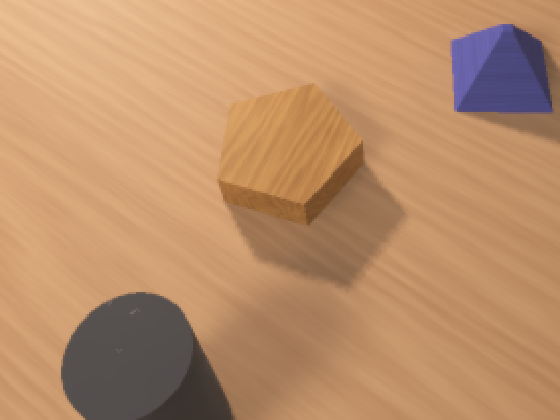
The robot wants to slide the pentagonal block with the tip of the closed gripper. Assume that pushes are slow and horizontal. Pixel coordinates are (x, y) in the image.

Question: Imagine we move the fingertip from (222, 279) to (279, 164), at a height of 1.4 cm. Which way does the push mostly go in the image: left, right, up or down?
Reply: up

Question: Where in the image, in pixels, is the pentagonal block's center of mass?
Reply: (288, 151)

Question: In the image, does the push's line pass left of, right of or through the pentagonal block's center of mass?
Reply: Through it

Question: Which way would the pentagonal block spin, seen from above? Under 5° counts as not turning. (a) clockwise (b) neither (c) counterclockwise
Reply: b
